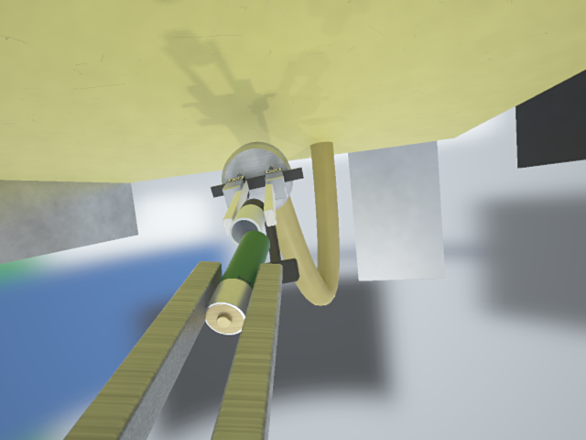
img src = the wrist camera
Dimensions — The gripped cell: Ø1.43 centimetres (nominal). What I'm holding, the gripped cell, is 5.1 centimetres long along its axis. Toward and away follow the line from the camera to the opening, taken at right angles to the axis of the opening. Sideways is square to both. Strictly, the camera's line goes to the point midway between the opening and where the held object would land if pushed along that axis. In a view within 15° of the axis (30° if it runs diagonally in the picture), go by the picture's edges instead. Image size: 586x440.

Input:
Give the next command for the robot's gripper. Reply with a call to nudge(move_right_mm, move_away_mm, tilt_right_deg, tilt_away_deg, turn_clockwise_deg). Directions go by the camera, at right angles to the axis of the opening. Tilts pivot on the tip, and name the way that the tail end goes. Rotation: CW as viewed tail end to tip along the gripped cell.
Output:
nudge(-7.4, 10.9, 2, -6, 0)
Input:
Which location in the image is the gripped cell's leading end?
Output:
[255, 243]
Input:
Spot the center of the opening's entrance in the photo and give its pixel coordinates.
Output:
[245, 232]
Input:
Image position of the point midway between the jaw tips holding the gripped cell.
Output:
[241, 274]
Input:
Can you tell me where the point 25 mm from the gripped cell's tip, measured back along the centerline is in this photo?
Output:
[243, 273]
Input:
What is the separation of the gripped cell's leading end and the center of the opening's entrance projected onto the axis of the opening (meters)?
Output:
0.030
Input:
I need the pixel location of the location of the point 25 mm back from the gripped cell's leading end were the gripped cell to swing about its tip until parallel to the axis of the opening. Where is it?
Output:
[247, 269]
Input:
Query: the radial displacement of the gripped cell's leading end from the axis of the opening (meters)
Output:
0.013
